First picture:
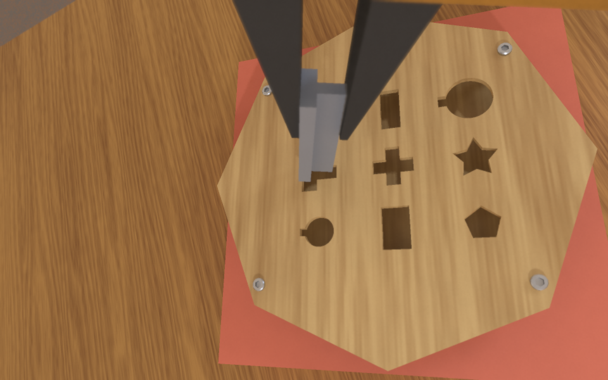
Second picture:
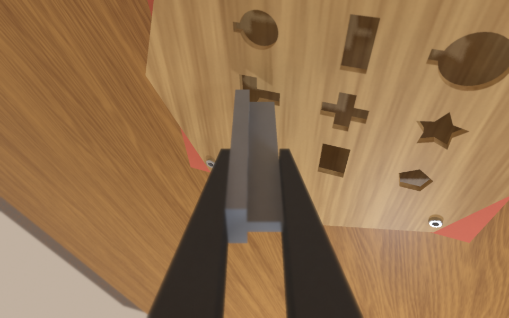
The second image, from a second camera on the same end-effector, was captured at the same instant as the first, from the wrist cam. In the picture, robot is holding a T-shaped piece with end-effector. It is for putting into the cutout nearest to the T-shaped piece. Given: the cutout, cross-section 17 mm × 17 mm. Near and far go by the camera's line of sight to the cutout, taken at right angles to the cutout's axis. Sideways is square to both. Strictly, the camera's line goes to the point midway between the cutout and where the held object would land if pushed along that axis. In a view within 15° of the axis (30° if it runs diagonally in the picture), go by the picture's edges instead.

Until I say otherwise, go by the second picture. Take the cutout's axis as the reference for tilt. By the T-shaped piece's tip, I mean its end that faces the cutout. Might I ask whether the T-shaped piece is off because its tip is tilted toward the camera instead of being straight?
No
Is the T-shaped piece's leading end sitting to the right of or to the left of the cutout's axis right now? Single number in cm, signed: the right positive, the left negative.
0.0
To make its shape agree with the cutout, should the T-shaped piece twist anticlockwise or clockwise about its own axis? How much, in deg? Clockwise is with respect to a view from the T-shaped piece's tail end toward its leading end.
0°
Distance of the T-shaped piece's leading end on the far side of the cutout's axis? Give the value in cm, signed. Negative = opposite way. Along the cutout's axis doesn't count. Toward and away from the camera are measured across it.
-0.1
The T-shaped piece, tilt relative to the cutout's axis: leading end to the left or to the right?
left
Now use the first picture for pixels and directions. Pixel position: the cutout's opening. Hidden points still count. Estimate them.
(319, 173)
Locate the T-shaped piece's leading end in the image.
(315, 166)
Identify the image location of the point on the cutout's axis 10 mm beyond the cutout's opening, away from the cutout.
(312, 166)
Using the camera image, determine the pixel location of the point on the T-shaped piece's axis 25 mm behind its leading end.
(318, 139)
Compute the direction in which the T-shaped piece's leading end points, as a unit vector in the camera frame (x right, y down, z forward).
[-0.02, 0.38, 0.93]
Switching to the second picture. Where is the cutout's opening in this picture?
(259, 95)
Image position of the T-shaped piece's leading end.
(255, 106)
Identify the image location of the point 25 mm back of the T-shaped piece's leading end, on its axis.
(255, 147)
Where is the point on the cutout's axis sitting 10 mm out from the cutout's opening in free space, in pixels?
(251, 110)
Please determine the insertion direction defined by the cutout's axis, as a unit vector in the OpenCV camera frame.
[0.34, -0.71, 0.62]
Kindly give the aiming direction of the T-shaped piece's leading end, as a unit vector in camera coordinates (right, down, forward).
[0.00, -0.67, 0.74]
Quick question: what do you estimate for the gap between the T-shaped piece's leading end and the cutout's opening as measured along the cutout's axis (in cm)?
0.7
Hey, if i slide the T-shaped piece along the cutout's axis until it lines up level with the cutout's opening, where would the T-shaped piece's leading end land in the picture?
(261, 95)
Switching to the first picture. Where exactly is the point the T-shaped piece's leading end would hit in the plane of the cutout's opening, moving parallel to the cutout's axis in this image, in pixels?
(320, 172)
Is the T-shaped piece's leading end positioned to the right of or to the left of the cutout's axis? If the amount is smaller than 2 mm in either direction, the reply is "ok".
ok
